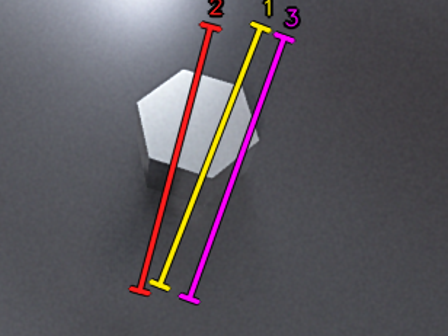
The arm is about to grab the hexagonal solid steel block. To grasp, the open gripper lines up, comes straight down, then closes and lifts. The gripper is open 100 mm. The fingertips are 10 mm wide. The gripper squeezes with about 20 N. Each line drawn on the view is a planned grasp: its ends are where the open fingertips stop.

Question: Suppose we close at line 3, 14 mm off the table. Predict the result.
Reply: It slips out as the fingers close.
